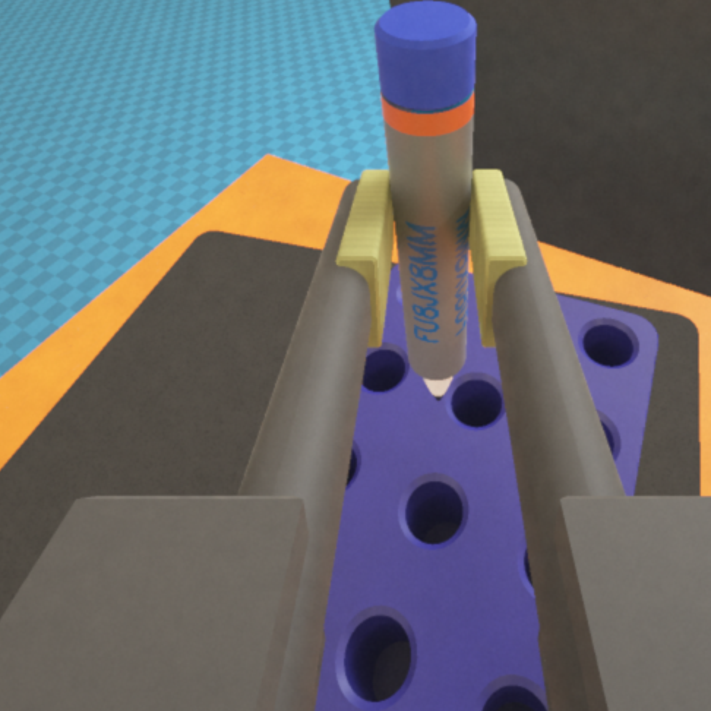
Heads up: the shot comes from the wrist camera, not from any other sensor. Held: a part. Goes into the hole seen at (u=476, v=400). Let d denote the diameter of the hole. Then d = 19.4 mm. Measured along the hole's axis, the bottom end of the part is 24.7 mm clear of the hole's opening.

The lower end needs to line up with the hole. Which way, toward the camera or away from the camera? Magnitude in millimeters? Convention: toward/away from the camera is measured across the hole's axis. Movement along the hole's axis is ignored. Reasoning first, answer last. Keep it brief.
Lower end at (438, 398), hole at (476, 400)
Gap along the axis ≈ 24.7 mm
Pushed straight in, it lands at (446, 432)
Its miss has a component of 26.2 px toward the camera
Scale that way ≈ 2.6 px/mm
Offset = 26.2 / 2.6 = 10.1 mm
Final answer: away, 10.1 mm
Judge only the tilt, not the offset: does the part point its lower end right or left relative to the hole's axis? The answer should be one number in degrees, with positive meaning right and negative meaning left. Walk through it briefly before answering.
Lower end at (438, 398)
50 mm back along its center line: (435, 307)
If it were straight, that would be at (418, 308)
The difference has a component of 16.8 px right
At about 3.72 px/mm, that's 16.8 / 3.72 = 4.5 mm
Its rear end leans asin(4.5 / 50) = 5° that way, so its lower end points left
Final answer: -5
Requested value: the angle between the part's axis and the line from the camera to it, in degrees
28 degrees
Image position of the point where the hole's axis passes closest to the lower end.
(471, 365)
